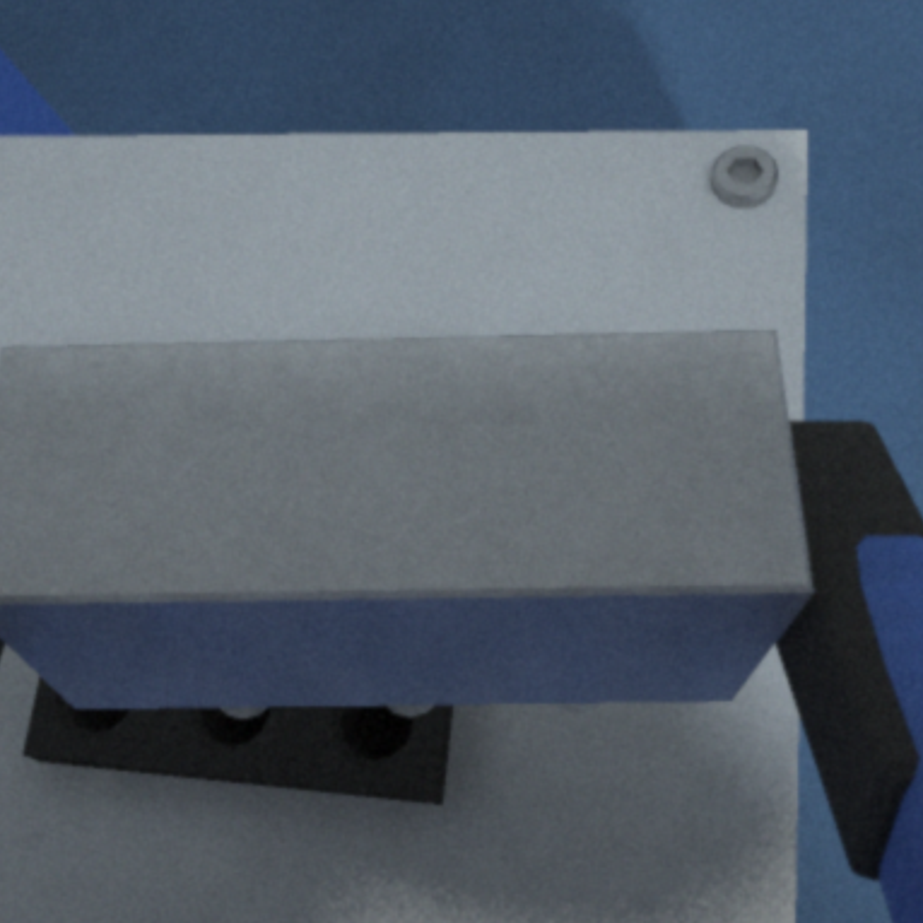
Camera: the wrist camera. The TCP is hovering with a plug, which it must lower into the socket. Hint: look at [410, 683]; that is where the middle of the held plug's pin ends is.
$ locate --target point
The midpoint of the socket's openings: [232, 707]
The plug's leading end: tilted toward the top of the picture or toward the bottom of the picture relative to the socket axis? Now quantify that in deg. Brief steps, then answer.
Leading end at [410, 683]
30 mm back along its center line: [392, 533]
If it were straight, that would be at [306, 563]
The difference has a component of 27.5 px toward the top of the picture
At about 18.53 px/mm, that's 27.5 / 18.53 = 1.5 mm
Its back end leans asin(1.5 / 30) = 3° that way, so its leading end points toward the bottom of the picture
Final answer: down, 3°
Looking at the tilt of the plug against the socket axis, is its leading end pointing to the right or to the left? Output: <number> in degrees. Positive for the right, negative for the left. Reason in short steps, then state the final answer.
Leading end at [410, 683]
30 mm back along its center line: [392, 533]
If it were straight, that would be at [306, 563]
The difference has a component of 83.5 px to the right
At about 18.96 px/mm, that's 83.5 / 18.96 = 4.4 mm
Its back end leans asin(4.4 / 30) = 8° that way, so its leading end points to the left
Final answer: -8
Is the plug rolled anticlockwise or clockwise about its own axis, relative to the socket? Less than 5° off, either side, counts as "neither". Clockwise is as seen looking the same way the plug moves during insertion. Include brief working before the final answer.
Across its leading end, its midline runs from [215, 686] to [608, 681]
Matched to the socket, that would run from [218, 661] to [608, 707]
So it's rolled about 8° anticlockwise
Final answer: anticlockwise
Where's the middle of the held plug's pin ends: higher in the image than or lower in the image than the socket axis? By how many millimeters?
lower, 1.0 mm
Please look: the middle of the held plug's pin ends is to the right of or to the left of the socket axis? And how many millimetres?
right, 16.7 mm
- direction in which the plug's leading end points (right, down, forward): [0.05, 0.42, 0.91]
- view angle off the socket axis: 21°
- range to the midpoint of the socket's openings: 11.2 cm
